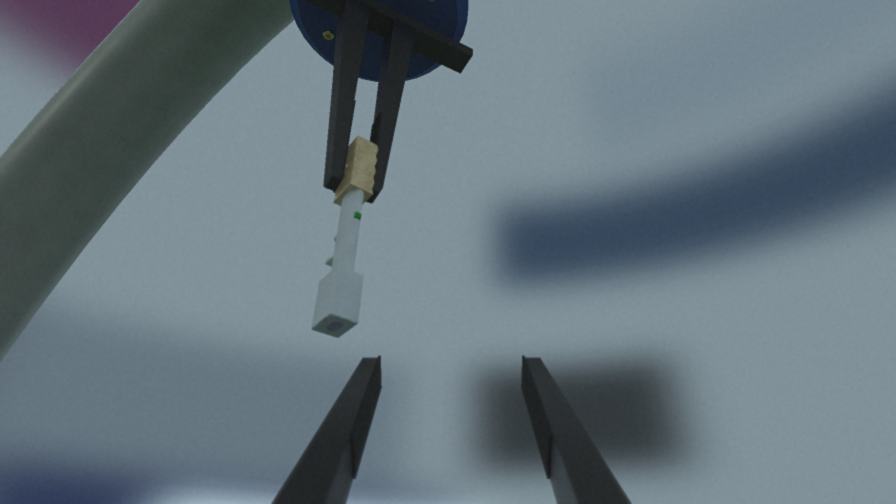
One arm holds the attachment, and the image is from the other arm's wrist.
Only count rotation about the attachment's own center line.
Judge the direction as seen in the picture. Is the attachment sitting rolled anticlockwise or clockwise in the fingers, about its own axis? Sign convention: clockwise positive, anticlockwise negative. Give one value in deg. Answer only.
9
